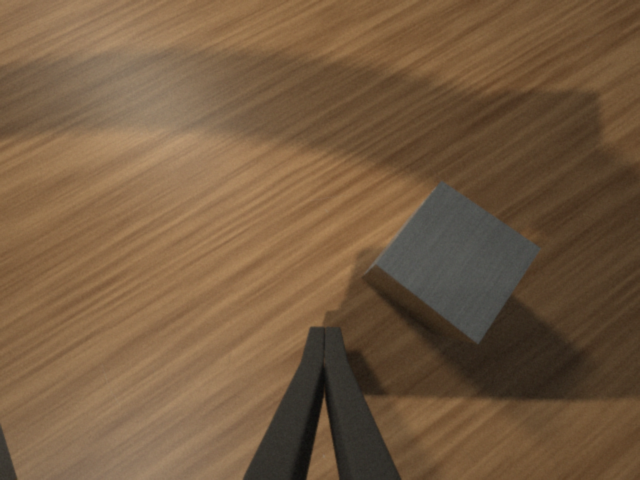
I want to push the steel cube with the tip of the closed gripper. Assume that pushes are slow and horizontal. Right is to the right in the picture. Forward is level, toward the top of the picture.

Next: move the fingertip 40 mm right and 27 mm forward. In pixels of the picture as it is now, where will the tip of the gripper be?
(401, 289)

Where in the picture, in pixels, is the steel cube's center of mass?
(435, 265)

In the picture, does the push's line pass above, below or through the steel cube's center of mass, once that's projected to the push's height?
Through it

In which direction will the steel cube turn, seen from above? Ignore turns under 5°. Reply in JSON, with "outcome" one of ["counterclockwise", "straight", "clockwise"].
{"outcome": "straight"}

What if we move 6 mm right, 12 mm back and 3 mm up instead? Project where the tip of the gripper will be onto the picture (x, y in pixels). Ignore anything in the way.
(337, 372)

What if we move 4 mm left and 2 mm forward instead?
(316, 339)

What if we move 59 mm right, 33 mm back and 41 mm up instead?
(512, 468)

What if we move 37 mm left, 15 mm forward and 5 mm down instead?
(255, 313)
